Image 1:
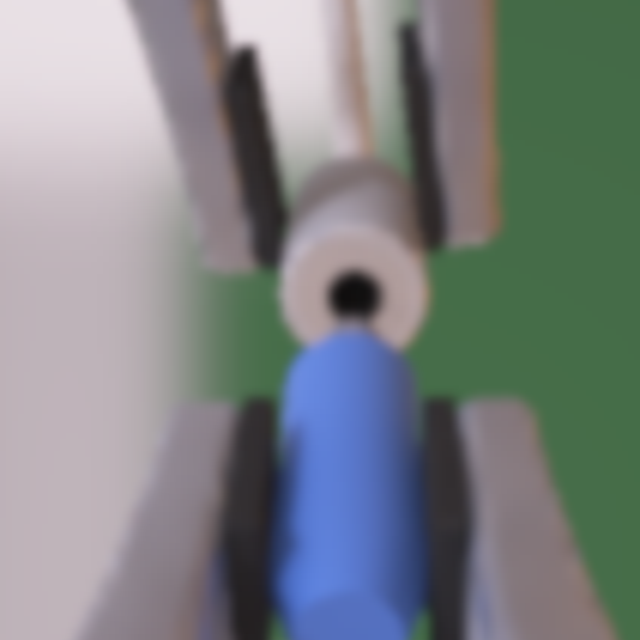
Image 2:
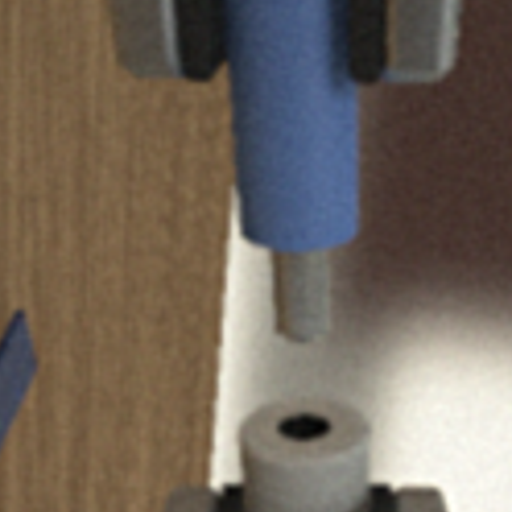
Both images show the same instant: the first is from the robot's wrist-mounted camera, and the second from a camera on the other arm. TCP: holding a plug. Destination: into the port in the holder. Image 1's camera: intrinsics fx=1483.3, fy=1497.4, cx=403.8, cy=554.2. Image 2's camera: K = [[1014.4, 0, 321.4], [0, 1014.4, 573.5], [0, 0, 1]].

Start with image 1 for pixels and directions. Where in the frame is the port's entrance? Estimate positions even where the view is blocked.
(354, 297)

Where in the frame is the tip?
(353, 342)

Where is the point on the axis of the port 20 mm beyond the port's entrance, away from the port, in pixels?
(353, 383)

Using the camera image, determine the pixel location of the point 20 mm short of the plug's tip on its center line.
(351, 441)

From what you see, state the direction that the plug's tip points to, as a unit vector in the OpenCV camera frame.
[-0.02, -0.52, 0.85]

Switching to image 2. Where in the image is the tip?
(301, 335)

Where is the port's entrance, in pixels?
(304, 427)

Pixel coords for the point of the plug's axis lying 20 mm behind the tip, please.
(295, 130)

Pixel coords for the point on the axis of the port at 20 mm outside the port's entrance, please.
(298, 248)

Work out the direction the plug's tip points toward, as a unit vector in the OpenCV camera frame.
[0.02, 0.78, 0.62]

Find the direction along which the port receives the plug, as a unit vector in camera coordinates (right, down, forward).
[0.02, 0.78, 0.63]

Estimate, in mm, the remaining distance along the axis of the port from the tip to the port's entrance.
10.9 mm

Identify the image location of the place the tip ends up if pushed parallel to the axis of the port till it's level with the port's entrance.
(304, 426)

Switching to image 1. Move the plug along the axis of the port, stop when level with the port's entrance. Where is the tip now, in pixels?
(354, 298)

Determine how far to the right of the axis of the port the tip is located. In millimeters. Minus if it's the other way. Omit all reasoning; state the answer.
0.0
